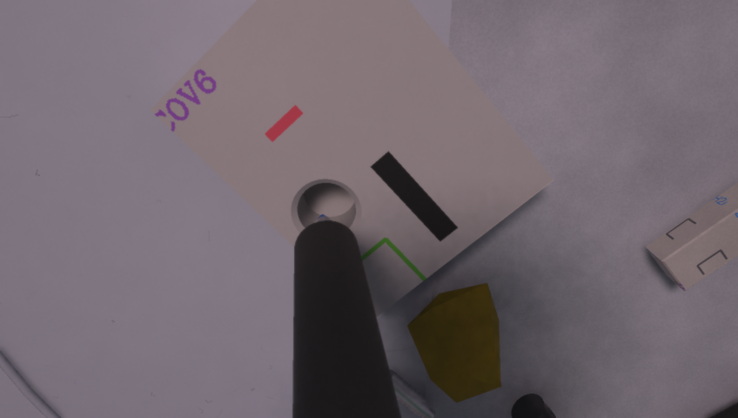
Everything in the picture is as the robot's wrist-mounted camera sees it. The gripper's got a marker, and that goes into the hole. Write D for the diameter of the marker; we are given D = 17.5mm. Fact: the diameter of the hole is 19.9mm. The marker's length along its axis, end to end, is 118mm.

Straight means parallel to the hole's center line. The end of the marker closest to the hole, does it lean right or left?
It leans left.
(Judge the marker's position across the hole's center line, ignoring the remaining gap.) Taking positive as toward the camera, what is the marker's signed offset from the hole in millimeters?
+3 mm
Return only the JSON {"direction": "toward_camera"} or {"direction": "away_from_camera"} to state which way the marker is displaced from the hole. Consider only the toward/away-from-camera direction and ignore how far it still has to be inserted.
{"direction": "toward_camera"}
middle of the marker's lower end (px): (322, 216)
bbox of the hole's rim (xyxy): [296, 184, 355, 239]
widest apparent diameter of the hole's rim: 59 px
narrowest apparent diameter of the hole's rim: 55 px
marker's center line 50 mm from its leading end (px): (332, 300)
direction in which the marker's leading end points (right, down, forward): [-0.13, -0.37, 0.92]
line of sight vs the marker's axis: 23°
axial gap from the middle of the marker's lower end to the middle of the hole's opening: 12 mm
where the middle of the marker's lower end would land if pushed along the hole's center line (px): (325, 203)
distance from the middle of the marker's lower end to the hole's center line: 3 mm
